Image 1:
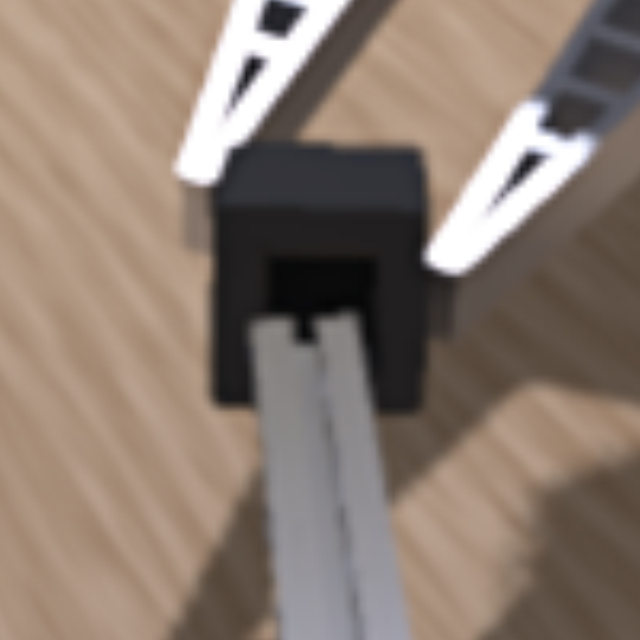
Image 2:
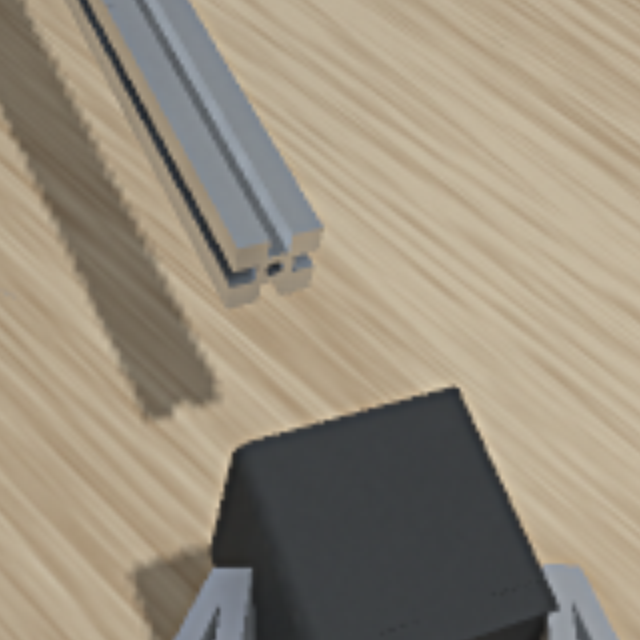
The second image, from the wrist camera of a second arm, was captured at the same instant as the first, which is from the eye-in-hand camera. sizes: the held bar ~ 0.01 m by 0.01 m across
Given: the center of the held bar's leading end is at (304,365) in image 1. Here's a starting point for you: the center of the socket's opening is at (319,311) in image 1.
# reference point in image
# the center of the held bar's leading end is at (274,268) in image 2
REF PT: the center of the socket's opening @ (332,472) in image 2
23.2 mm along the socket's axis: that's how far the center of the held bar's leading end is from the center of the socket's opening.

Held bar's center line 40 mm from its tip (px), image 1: (332,577)
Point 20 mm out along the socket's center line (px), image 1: (318,381)
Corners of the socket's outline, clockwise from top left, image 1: (265,257), (377,261), (373,364), (263,361)
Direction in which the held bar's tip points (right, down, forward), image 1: [-0.14, -0.46, 0.88]
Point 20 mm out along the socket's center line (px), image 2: (268,311)
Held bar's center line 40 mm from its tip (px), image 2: (142,31)
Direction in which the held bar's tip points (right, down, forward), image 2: [0.48, 0.66, -0.57]
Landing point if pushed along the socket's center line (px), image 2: (350,454)
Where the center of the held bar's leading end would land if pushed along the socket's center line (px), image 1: (307,285)
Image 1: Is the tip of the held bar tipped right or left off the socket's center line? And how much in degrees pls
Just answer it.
Left, 4°
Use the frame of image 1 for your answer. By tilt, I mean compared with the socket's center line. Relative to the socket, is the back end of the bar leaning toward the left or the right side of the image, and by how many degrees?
Toward the right side, 4 degrees
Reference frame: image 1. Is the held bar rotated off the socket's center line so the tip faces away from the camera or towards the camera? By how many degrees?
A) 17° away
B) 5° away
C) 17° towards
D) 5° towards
D
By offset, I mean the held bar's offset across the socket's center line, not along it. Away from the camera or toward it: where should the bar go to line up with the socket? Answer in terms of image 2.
Away from it
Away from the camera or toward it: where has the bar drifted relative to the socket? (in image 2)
Toward it
